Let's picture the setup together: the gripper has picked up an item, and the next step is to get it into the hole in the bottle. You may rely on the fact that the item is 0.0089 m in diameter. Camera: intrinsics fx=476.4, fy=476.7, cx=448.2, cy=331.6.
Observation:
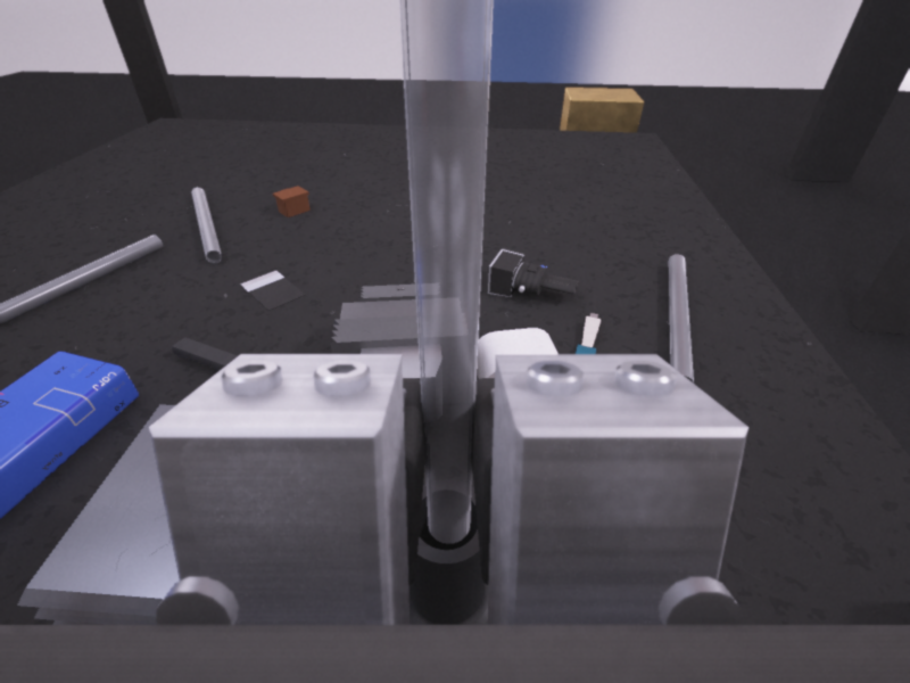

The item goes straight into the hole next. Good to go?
Yes. It's lined up and straight, so slide it straight in.
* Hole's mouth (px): [446, 518]
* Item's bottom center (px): [449, 523]
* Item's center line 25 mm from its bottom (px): [448, 449]
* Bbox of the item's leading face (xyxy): [428, 504, 469, 543]
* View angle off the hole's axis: 30°
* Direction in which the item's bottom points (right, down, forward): [0.00, 0.79, 0.62]
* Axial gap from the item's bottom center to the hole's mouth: 0.7 mm
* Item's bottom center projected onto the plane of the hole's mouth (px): [449, 525]
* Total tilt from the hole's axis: 0°
